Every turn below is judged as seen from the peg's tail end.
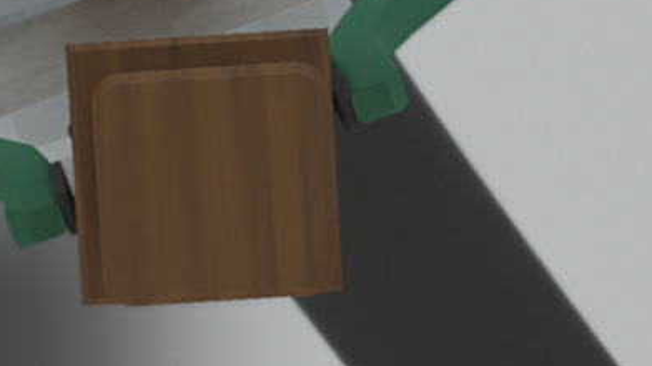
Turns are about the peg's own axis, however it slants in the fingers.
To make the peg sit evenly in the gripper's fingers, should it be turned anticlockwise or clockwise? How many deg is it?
17° clockwise
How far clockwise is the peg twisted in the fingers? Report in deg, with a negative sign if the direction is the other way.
-17
